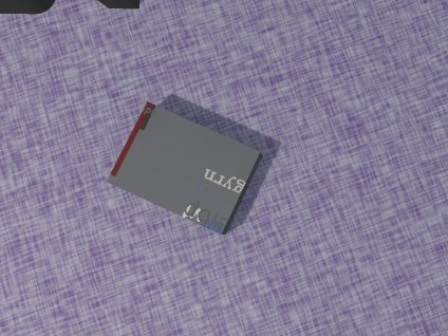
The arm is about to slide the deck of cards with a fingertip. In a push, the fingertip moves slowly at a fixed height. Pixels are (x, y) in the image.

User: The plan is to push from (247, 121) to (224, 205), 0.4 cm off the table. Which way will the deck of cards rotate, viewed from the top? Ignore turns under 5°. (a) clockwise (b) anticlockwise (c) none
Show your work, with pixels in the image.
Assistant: In the image, it goes mostly down.
The center of mass is at (186, 168).
The push's line passes right of the center of mass.
Pushing down, right of the center of mass, turns it clockwise.
Answer: a
